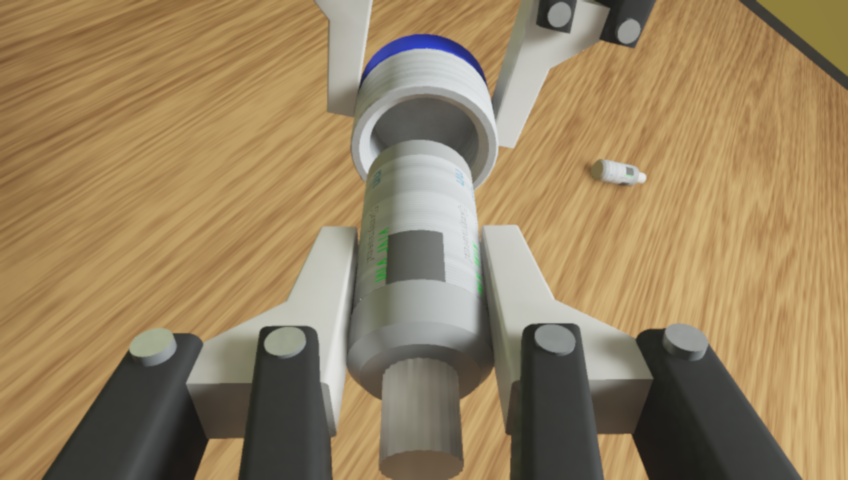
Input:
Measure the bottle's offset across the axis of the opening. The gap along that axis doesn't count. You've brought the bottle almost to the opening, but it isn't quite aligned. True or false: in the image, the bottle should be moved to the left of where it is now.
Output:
False

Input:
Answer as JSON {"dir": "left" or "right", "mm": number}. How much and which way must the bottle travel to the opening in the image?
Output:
{"dir": "right", "mm": 1.2}
